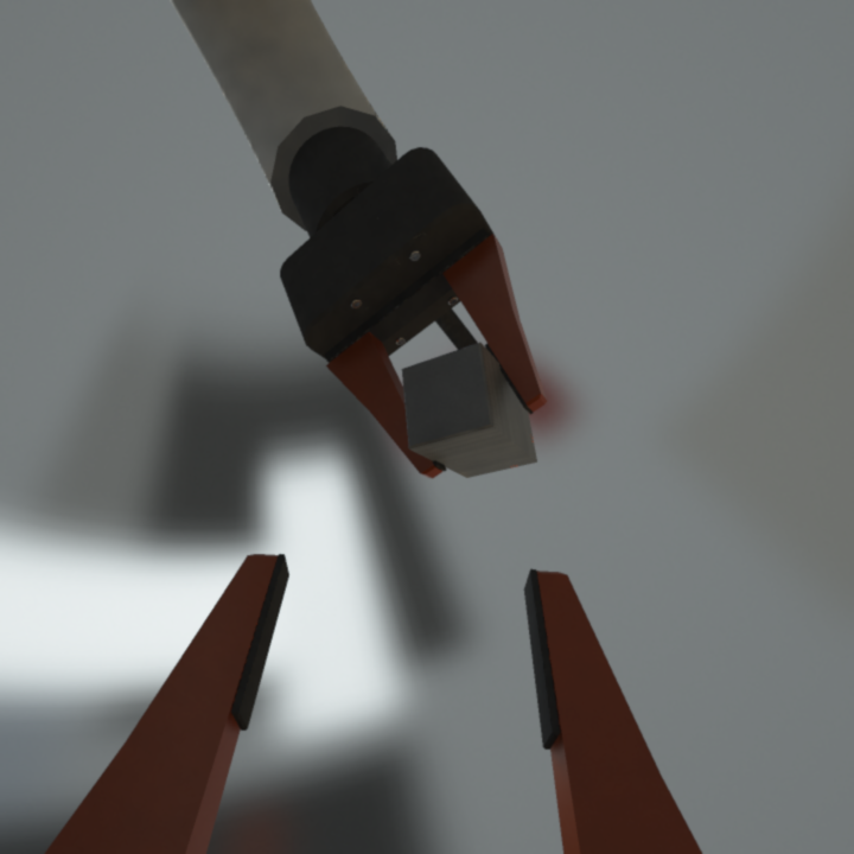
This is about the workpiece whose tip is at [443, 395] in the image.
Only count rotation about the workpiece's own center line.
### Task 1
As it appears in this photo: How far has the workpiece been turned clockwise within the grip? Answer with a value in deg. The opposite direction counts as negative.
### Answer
20
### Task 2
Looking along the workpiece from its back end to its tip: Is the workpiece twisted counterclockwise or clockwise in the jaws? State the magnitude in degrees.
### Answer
20° counterclockwise
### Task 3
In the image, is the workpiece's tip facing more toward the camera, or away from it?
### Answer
Toward
